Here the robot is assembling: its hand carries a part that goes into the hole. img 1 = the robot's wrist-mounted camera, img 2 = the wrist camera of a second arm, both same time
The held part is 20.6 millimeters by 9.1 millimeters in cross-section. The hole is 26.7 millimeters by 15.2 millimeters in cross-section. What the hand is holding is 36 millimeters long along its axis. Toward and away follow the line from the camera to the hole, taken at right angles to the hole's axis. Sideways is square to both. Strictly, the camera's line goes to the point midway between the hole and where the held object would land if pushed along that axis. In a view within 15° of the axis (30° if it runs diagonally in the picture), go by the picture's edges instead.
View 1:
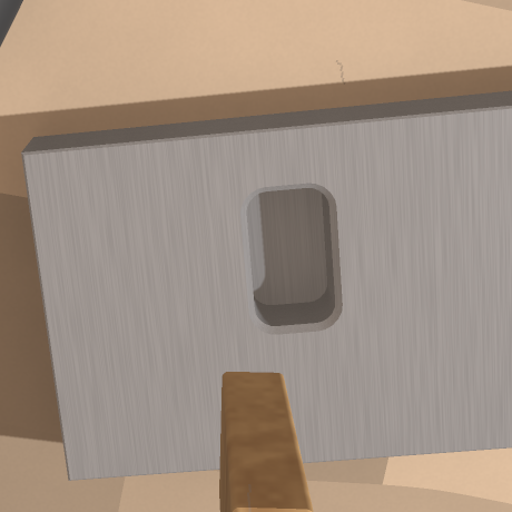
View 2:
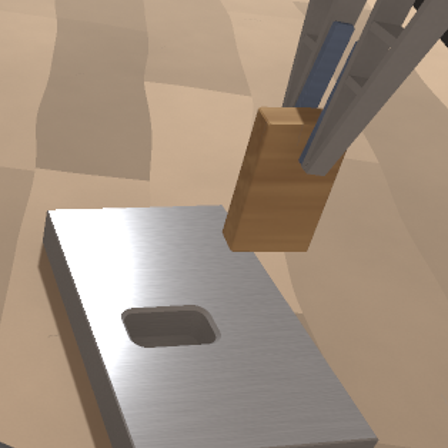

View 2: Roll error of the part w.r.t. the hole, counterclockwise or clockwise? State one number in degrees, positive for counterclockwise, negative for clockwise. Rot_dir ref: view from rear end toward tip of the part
-6

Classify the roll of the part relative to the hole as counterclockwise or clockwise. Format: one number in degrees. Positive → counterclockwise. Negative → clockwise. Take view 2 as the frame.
-6

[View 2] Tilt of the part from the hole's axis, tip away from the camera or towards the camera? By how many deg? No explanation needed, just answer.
1 degree away

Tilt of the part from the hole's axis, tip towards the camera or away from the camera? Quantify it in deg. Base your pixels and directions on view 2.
1 degree away

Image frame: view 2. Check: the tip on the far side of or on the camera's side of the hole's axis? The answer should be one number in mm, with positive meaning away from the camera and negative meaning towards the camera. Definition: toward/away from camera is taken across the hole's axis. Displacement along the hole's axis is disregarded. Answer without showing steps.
-2

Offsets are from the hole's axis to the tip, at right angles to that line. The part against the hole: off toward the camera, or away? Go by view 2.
toward the camera

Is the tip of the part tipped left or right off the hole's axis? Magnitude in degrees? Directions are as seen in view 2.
2 degrees right

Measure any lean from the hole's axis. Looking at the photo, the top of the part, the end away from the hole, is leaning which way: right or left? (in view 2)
left
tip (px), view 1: [251, 435]
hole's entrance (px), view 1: [292, 260]
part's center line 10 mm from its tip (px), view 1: [255, 470]
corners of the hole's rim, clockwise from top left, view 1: [245, 195], [328, 187], [337, 323], [256, 330]
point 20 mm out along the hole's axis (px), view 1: [304, 300]
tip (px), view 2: [263, 242]
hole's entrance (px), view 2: [170, 325]
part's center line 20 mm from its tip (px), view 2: [286, 176]
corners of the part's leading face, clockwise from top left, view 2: [220, 231], [296, 232], [308, 252], [230, 252]
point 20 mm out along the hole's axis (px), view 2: [186, 274]
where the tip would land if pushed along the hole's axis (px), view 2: [223, 348]
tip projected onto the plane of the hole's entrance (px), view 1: [238, 329]

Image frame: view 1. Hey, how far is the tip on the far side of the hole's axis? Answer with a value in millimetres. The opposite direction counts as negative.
11

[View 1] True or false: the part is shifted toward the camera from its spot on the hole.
False
